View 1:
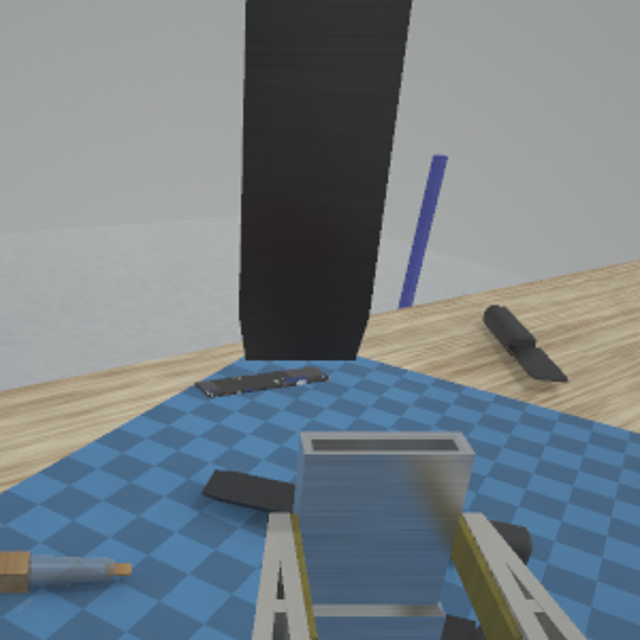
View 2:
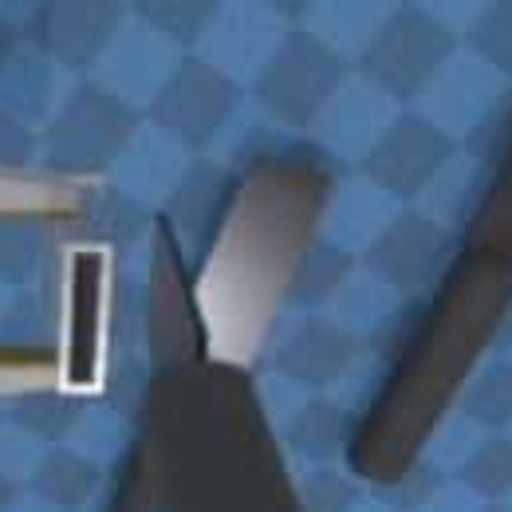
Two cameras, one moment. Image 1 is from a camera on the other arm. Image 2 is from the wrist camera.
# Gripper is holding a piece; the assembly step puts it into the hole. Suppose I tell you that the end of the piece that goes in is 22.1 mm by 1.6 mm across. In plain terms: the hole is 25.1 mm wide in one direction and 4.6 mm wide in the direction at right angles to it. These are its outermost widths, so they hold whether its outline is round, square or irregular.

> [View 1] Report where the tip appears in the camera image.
(300, 359)
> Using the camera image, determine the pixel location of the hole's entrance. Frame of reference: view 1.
(385, 442)
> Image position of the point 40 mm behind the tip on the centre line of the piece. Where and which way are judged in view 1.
(321, 94)
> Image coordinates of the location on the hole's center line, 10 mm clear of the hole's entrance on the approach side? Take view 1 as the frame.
(393, 389)
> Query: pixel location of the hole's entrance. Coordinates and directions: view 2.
(84, 321)
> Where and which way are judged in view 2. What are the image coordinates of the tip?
(152, 266)
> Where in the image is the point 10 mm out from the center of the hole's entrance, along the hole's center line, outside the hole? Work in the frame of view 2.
(88, 343)
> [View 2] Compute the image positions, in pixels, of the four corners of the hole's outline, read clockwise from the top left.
(75, 255), (101, 255), (92, 383), (69, 383)
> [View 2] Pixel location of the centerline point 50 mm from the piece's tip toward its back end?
(190, 396)
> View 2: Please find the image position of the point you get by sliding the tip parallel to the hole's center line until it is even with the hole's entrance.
(145, 244)
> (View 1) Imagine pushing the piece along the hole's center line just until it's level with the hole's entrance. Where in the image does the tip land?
(295, 417)
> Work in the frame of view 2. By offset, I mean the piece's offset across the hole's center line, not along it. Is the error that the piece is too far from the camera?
No
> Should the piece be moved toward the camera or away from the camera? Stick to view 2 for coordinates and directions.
away from the camera
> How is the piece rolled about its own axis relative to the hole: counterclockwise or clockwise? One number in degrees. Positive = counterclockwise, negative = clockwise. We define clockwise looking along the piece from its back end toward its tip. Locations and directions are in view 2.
0
